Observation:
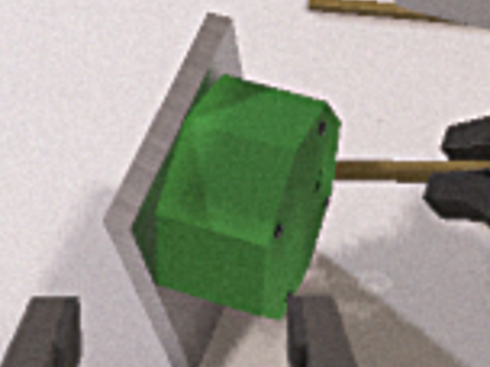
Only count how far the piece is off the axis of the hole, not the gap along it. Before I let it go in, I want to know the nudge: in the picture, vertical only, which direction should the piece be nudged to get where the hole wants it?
Down
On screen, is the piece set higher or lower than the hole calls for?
higher
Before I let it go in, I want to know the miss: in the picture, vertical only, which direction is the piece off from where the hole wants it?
Up
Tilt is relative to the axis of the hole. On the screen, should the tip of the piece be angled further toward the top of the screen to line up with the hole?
Yes
